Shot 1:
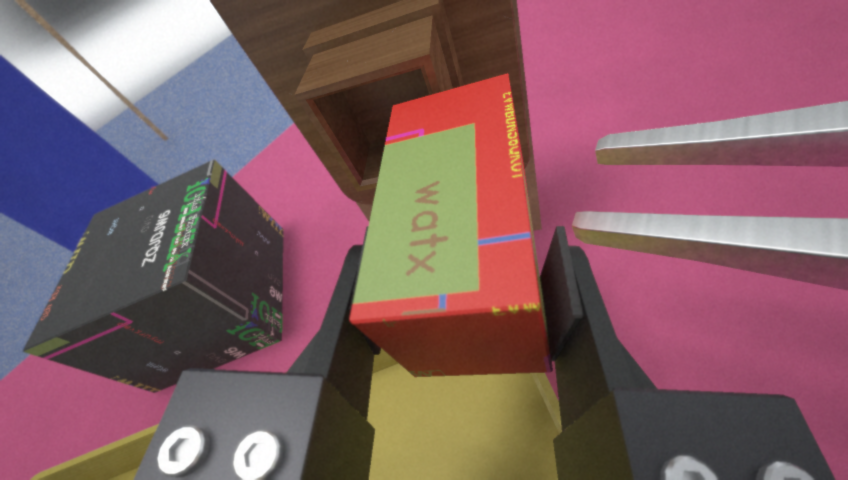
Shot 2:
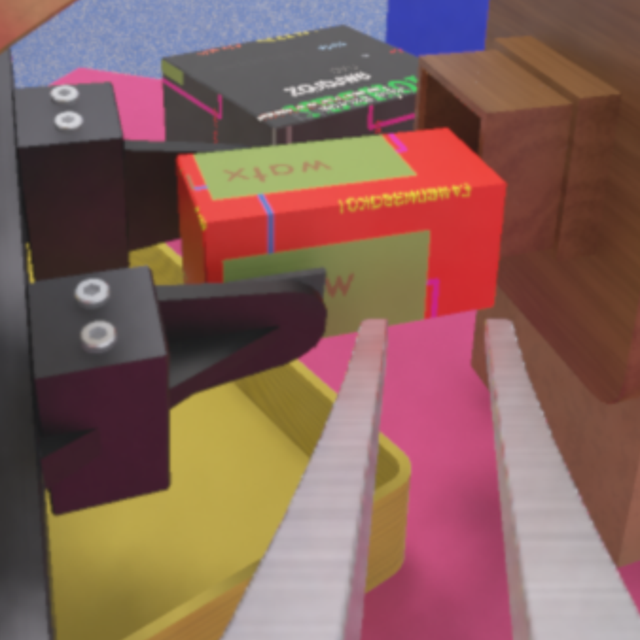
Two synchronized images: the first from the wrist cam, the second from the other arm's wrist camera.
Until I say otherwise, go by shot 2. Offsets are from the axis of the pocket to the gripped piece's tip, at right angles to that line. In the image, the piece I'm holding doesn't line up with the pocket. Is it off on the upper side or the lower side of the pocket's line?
lower
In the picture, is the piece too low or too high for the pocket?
It's too low in the picture.
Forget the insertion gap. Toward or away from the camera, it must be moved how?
Away from the camera
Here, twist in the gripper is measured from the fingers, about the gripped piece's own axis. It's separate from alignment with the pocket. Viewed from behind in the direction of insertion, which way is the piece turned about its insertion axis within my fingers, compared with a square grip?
Anticlockwise
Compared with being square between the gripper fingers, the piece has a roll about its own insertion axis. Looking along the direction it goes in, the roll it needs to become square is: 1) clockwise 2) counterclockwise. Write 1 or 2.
1
